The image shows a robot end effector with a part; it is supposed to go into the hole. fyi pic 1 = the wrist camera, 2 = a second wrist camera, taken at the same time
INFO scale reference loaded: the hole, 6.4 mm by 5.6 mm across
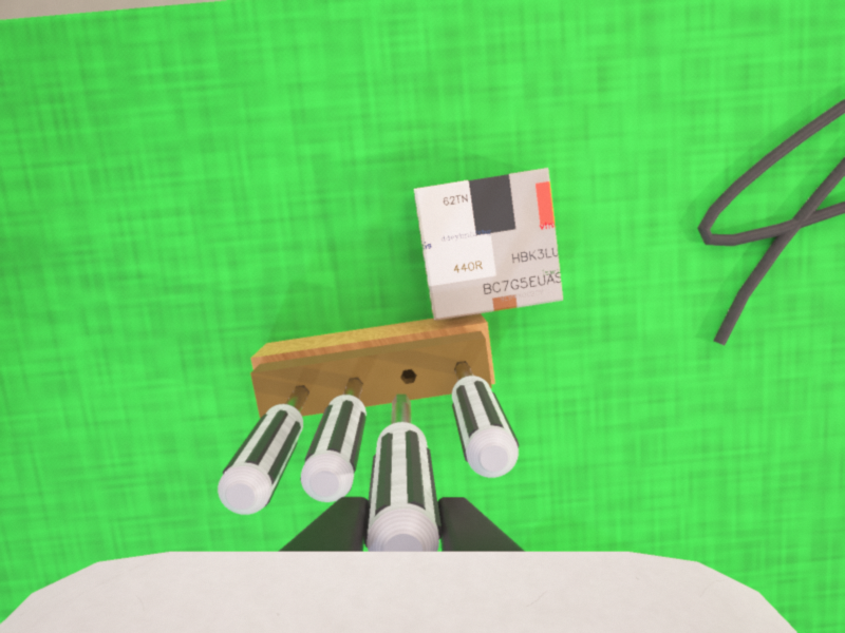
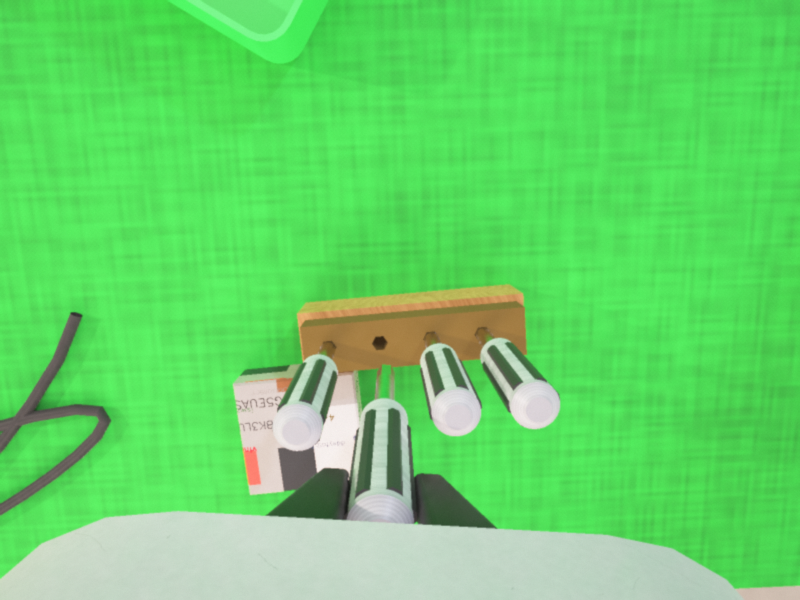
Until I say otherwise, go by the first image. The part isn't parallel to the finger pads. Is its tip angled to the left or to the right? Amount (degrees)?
1 degree left

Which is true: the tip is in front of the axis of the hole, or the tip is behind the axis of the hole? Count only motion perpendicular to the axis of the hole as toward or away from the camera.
in front

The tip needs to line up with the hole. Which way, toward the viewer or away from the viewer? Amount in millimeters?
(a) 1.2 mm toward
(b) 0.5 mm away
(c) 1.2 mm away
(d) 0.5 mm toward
c

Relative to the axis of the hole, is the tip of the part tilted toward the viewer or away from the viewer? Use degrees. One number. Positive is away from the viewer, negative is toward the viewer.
+2

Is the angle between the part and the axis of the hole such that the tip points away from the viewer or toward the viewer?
away

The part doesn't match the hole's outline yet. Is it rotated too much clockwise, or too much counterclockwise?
It's rotated too much clockwise.

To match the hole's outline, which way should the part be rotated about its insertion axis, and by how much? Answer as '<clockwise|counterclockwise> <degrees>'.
counterclockwise 9

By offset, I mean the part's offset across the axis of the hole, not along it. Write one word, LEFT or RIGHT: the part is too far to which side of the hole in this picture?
LEFT

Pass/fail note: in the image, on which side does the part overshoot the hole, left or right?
Left

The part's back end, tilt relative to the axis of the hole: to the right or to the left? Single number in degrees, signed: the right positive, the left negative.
+1
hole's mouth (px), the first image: [408, 376]
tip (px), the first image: [401, 401]
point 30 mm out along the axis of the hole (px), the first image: [408, 402]
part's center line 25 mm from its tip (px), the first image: [401, 427]
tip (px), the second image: [386, 371]
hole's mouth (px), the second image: [379, 343]
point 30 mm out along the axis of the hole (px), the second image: [379, 365]
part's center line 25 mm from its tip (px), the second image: [384, 400]
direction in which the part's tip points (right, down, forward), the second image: [-0.01, -0.21, 0.98]
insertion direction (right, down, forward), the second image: [-0.03, -0.17, 0.98]
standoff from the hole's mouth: 33.2 mm
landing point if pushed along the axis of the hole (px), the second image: [385, 346]
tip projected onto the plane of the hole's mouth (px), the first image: [402, 373]

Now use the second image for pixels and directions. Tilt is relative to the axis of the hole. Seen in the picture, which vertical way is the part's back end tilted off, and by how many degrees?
Down, 2°

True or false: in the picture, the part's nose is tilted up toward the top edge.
True
